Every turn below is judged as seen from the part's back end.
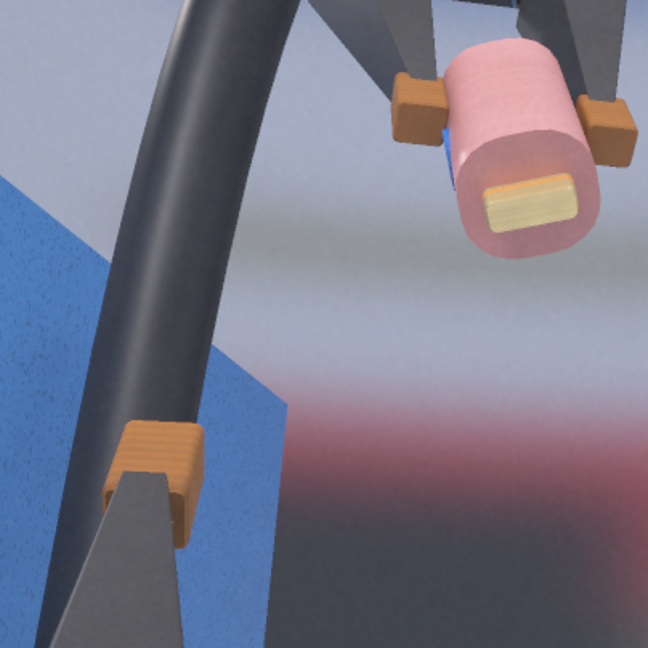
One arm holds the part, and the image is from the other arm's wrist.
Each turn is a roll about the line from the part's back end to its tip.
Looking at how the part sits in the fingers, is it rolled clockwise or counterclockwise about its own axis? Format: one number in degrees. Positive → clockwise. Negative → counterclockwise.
19.7

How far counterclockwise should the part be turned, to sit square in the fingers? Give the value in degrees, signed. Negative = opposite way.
19.7
